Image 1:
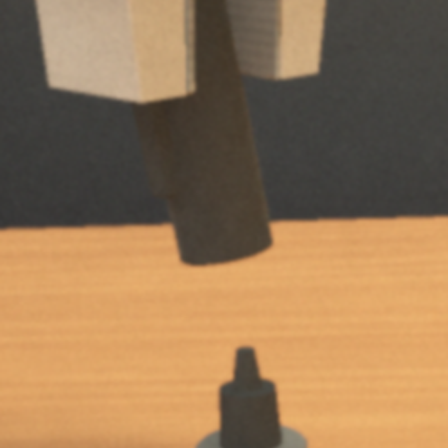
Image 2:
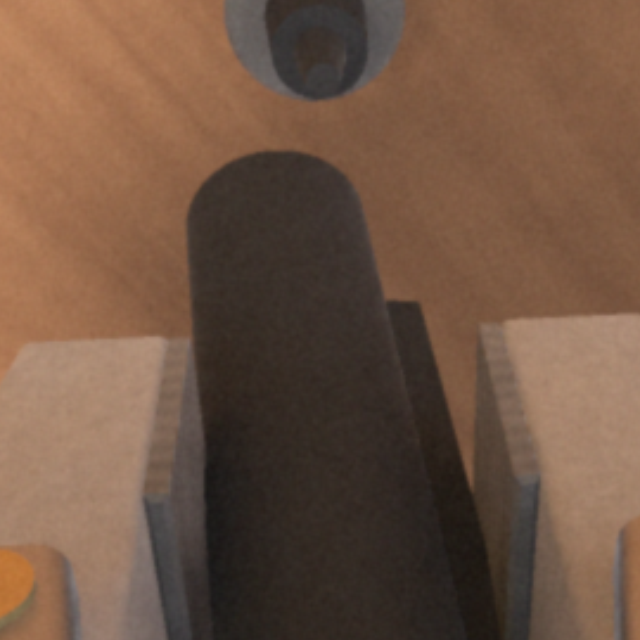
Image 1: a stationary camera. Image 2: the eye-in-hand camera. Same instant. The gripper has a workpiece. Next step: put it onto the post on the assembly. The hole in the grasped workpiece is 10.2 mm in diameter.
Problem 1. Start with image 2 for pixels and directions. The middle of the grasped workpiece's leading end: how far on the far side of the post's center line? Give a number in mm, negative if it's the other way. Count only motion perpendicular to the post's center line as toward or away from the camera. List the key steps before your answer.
Image 2: leading end at [275, 225], post at [323, 79]
Image 1: leading end at [227, 252], post at [245, 349]
Let g be the gap along the axis, d the offset away from image 2's camera, and s the offset to the right in image 2
s ≈ -4.7 mm
In image 2 it looks 10.2 mm out along the axis: 0.38 g + 0.92 d + 0.06 s = 10.2
In image 1 it looks 14.0 mm out along the axis: 0.95 g + 0.21 d - 0.24 s = 14.0
Solving: g = 12.1 mm, d = 6.4 mm
Final answer: 6.4

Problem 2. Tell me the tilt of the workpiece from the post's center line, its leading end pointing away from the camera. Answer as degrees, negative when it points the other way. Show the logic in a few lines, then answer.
If it were straight, the workpiece would be seen about 29° from end-on
It's seen about 36° from end-on
Its tail end leans 36 - 29 = 7° farther from the camera, so its leading end points closer to the camera
Final answer: -7

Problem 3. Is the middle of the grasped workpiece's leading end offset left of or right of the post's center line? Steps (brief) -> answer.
Leading end at [275, 225], post at [323, 79]
Gap along the axis ≈ 12.2 mm
Pushed straight on, it lands at [272, 154]
Its miss has a component of 56.4 px left
Scale that way ≈ 12.01 px/mm
Offset = 56.4 / 12.01 = 4.7 mm
Final answer: left

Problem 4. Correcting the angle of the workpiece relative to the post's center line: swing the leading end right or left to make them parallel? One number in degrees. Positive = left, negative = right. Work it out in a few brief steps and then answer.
Leading end at [275, 225]
30 mm back along its center line: [320, 520]
If it were straight, that would be at [285, 479]
The difference has a component of 30.6 px right
At about 16.98 px/mm, that's 30.6 / 16.98 = 1.8 mm
Its tail end leans asin(1.8 / 30) = 3° that way, so its leading end points left
Final answer: -3

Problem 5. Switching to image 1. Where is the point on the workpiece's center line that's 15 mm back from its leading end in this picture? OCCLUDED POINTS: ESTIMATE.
[206, 150]

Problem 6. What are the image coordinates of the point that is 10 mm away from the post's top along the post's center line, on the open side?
[240, 281]

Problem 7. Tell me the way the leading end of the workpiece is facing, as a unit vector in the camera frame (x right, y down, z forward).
[0.17, 0.94, 0.30]

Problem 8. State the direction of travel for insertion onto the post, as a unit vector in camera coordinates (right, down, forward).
[0.03, 0.94, 0.33]

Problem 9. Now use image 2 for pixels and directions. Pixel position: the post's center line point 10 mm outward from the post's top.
[329, 132]

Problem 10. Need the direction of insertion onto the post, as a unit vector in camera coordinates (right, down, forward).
[-0.07, -0.63, 0.77]

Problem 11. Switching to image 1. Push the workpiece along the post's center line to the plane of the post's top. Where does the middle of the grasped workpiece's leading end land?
[232, 333]

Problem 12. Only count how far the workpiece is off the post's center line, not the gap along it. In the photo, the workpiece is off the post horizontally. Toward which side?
The left side
